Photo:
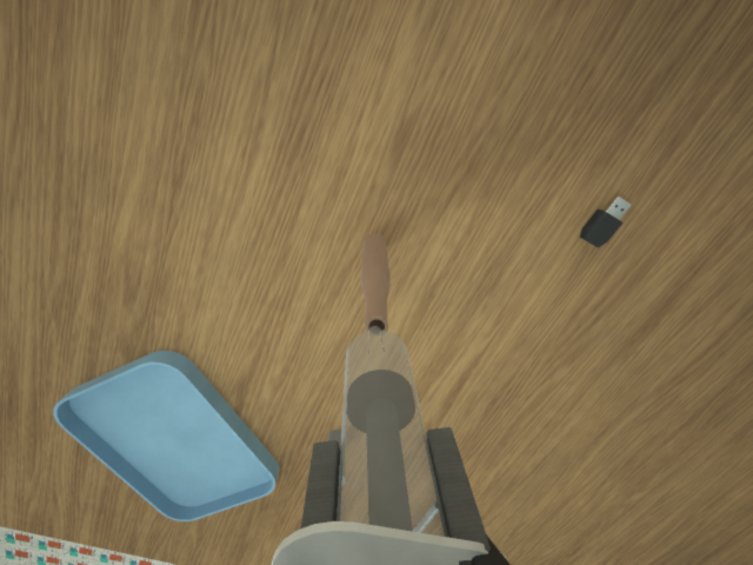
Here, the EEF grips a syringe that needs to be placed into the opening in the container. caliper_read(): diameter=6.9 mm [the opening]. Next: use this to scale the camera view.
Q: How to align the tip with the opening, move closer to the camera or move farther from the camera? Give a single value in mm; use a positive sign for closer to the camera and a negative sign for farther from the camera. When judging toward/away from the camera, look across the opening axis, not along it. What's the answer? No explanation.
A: 1

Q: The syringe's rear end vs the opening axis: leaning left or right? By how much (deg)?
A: right, 2°

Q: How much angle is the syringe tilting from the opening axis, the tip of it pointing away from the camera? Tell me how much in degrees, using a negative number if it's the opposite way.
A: 0
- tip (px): [374, 330]
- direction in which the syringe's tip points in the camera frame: [-0.05, -0.41, 0.91]
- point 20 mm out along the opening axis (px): [377, 355]
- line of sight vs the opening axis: 32°
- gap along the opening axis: 2 mm
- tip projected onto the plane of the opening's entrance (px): [374, 328]
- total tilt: 2°
